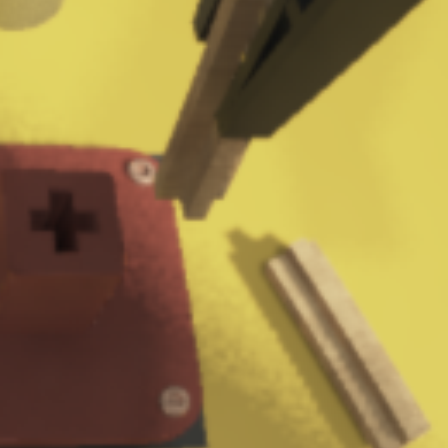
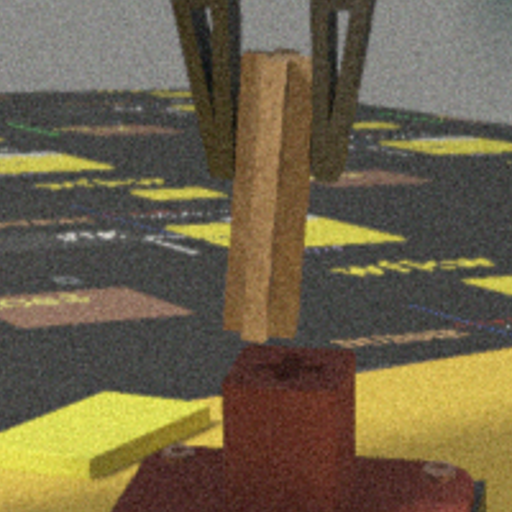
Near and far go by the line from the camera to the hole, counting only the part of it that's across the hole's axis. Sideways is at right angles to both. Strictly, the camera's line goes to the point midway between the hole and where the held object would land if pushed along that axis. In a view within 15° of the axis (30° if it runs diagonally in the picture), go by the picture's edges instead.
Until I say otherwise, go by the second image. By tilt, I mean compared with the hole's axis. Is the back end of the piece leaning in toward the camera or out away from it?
away
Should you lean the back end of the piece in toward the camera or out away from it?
toward
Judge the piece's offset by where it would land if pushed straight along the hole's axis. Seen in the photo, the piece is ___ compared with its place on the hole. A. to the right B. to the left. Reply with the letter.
B
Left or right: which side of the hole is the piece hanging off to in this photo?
left
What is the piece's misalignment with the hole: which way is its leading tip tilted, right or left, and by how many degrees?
Left, 6 degrees
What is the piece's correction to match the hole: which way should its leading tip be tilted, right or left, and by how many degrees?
Right, 6 degrees
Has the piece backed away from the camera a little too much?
No
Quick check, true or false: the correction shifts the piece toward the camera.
False
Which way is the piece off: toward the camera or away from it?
Toward the camera, 14.3 mm.
